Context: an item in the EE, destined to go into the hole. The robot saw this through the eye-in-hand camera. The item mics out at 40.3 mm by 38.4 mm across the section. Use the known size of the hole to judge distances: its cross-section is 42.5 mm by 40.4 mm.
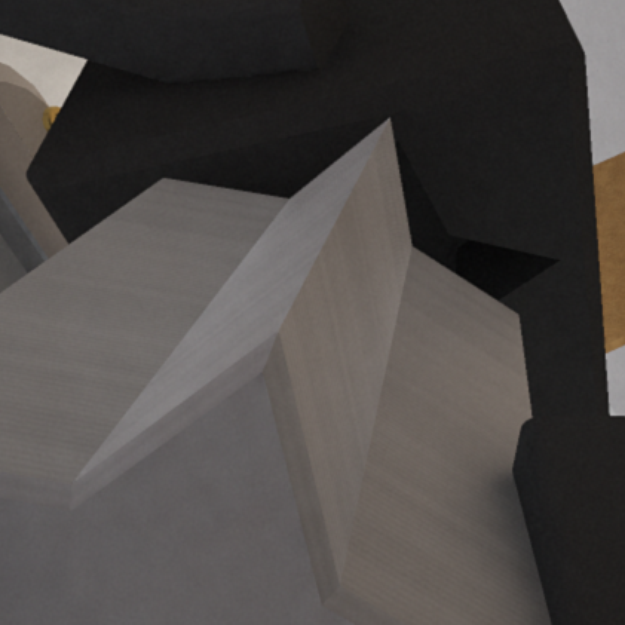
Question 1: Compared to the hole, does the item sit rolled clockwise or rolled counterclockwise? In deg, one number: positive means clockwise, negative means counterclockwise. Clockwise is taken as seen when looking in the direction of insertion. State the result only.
15

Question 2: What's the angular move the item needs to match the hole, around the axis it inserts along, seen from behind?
15 degrees counterclockwise

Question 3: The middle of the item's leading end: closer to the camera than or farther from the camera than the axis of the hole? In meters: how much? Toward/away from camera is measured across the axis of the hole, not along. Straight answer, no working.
closer, 0.0075 m

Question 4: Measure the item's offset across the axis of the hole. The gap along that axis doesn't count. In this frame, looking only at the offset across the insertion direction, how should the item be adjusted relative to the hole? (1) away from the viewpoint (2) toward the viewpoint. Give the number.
1

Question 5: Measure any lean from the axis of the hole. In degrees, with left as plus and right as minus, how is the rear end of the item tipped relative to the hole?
+8°

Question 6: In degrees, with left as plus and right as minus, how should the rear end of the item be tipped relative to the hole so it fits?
-8°

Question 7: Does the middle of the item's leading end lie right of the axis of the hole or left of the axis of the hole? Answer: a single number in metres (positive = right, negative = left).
-0.0066

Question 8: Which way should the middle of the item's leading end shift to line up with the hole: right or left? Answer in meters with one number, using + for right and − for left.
0.0066

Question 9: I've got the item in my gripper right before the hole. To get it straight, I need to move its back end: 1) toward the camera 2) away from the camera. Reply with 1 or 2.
2

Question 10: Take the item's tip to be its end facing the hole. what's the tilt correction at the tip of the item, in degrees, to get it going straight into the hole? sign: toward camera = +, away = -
+20°
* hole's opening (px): (380, 294)
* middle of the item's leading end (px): (323, 295)
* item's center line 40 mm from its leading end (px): (214, 542)
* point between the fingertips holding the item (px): (256, 477)
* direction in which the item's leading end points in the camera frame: [0.12, -0.36, 0.92]
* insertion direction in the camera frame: [-0.02, -0.66, 0.75]
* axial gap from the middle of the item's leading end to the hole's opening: 0.0084 m
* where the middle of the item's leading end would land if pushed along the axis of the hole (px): (325, 247)
